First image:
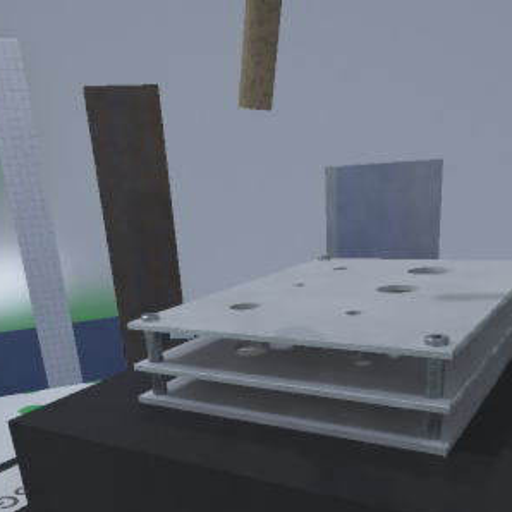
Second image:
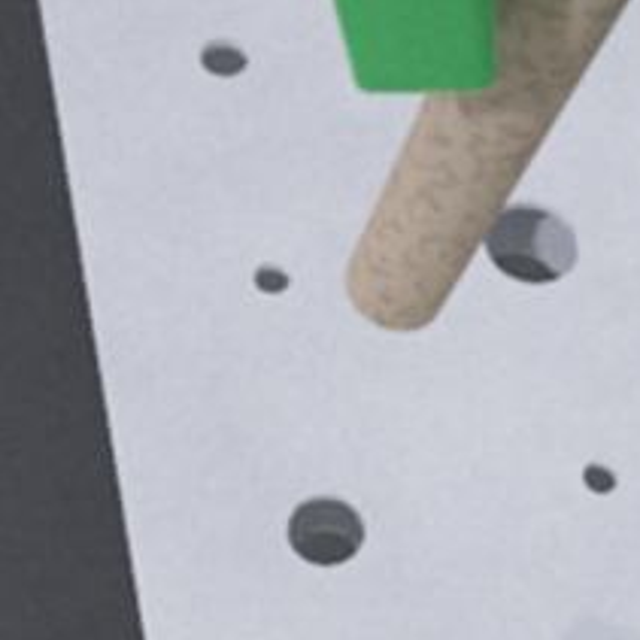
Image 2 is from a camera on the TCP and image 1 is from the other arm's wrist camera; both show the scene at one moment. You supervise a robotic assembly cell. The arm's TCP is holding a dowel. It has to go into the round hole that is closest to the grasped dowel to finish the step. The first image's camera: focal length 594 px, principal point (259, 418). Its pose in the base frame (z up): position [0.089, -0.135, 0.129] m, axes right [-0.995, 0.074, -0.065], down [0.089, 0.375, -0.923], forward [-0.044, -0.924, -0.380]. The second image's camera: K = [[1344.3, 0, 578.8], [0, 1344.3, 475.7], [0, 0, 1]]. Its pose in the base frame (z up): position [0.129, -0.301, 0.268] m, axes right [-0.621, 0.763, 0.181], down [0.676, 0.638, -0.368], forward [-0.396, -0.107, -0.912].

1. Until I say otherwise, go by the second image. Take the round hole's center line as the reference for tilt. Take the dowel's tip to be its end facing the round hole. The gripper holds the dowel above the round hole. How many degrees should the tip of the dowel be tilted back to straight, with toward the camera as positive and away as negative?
-2°
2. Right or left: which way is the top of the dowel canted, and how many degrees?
Right, 12 degrees
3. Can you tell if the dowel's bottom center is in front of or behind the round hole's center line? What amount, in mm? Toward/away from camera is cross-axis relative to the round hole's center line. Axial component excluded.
4.9 mm behind
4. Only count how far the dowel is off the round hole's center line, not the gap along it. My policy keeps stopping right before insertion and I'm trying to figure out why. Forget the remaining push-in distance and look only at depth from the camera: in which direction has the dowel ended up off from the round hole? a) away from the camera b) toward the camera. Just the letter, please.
a
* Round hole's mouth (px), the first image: (245, 306)
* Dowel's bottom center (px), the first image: (254, 108)
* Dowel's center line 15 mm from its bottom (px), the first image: (259, 52)
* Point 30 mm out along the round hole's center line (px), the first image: (238, 216)
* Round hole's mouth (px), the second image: (326, 529)
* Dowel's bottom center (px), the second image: (395, 286)
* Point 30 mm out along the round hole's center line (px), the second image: (328, 446)
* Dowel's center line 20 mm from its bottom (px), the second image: (453, 175)
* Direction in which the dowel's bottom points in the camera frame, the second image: [-0.38, 0.37, 0.85]
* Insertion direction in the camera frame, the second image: [-0.18, 0.37, 0.91]
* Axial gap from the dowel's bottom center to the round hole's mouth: 61.5 mm
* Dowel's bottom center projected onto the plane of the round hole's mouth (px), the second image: (371, 500)
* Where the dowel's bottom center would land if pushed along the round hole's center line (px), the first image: (266, 305)
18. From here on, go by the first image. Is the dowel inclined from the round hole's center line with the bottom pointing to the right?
No
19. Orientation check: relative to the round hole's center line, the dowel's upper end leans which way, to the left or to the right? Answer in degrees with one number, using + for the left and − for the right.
-9
